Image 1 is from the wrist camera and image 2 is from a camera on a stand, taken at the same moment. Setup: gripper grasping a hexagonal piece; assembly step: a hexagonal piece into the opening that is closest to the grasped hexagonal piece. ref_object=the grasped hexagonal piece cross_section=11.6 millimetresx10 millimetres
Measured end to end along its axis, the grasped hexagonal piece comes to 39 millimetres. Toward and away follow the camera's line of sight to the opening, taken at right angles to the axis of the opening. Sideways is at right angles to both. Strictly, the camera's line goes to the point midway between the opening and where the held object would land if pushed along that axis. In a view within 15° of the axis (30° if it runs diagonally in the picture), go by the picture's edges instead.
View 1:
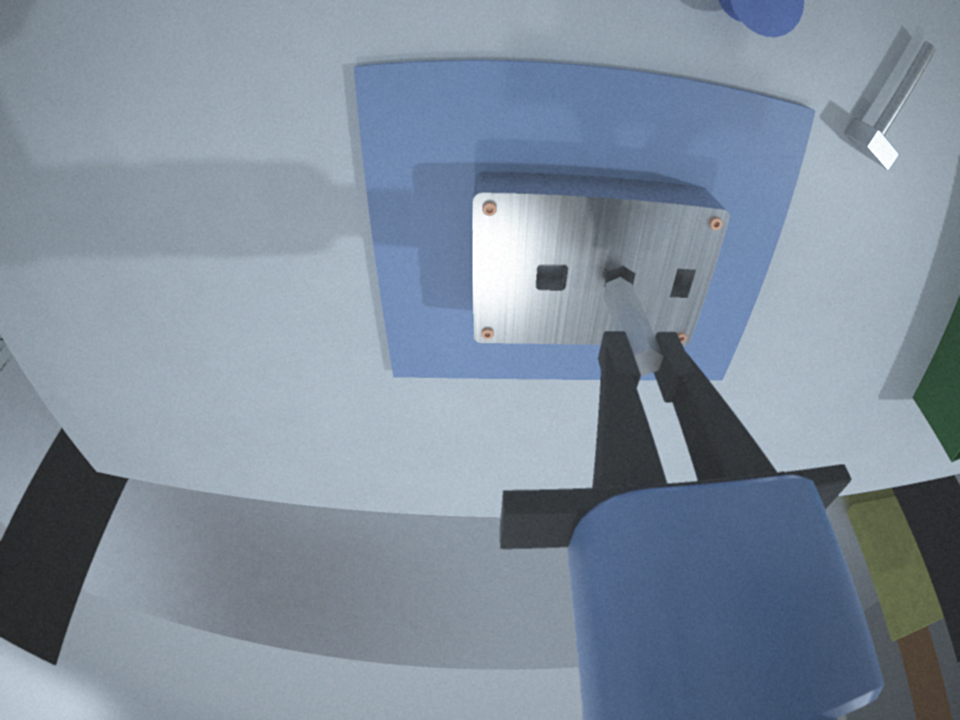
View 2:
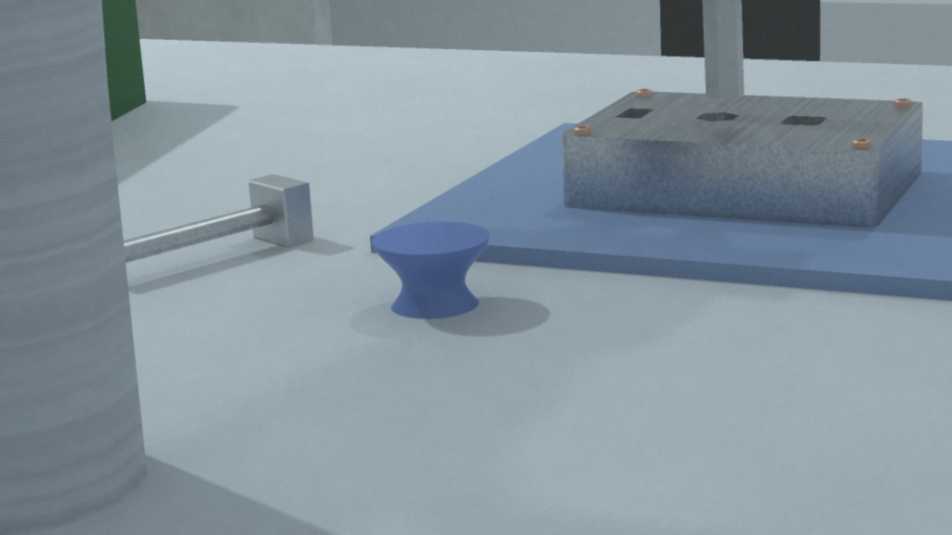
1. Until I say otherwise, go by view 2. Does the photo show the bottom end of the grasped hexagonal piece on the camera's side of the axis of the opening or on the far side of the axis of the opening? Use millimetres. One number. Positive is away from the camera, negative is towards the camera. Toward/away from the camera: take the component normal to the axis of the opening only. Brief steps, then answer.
View 2: leading end at x=725, y=95, opening at x=717, y=116
View 1: leading end at x=617, y=290, opening at x=619, y=280
Let g be the gap along the axis, d the offset away from view 2's camera, and s the offset to the right in view 2
s ≈ 2.3 mm
In view 2 it looks 6.4 mm out along the axis: 0.98 g + 0.22 d = 6.4
In view 1 it looks 3.2 mm out along the axis: 0.58 g + 0.8 d - 0.16 s = 3.2
Solving: g = 6.6 mm, d = -0.3 mm
Answer: -0.3
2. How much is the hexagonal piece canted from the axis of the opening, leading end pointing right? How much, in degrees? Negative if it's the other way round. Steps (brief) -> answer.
Leading end at x=725, y=95
20 mm back along its center line: x=722, y=28
If it were straight, that would be at x=724, y=28
The difference has a component of 1.4 px left
At about 3.44 px/mm, that's 1.4 / 3.44 = 0.4 mm
Its tail end leans asin(0.4 / 20) = 1° that way, so its leading end points right
Answer: 1
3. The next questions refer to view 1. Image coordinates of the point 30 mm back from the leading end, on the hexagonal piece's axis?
x=638, y=343
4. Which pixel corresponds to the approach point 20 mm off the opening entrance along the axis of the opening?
x=632, y=311
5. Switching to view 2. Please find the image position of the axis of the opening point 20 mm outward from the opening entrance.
x=716, y=50
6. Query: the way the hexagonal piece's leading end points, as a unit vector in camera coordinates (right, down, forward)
[0.07, 0.96, 0.28]
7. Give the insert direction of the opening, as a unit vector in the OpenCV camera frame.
[0.05, 0.96, 0.29]
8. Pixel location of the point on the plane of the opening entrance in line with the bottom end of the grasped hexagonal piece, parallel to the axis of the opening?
x=725, y=116
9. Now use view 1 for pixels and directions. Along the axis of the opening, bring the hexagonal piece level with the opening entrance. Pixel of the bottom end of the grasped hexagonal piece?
x=613, y=280
